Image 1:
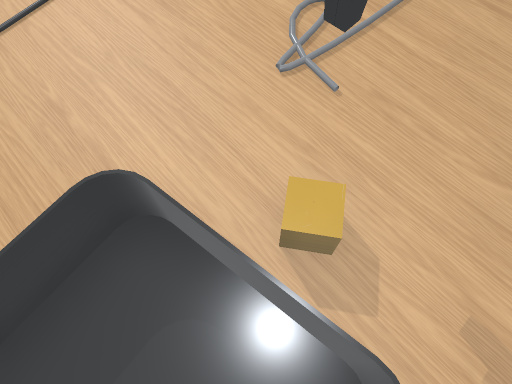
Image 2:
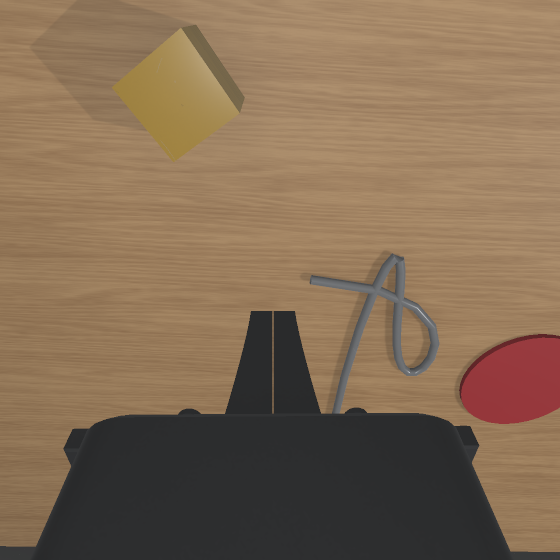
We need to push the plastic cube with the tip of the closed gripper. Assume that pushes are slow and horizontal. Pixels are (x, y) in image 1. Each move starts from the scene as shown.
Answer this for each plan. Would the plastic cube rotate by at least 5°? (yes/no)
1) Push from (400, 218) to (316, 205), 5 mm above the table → yes
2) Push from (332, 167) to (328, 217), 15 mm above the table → yes
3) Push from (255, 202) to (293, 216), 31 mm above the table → yes
